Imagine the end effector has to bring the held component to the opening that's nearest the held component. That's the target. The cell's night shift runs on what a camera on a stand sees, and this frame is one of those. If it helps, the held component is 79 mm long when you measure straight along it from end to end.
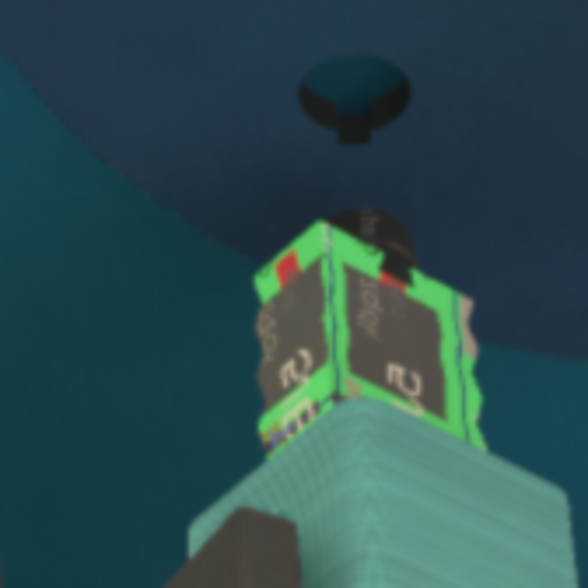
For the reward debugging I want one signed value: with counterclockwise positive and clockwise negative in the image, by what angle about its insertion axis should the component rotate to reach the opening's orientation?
40°

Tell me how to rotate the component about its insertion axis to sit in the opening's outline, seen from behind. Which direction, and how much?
Counterclockwise, 40 degrees

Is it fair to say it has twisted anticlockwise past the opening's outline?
No

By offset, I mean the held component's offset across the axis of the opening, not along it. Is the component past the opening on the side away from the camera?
Yes
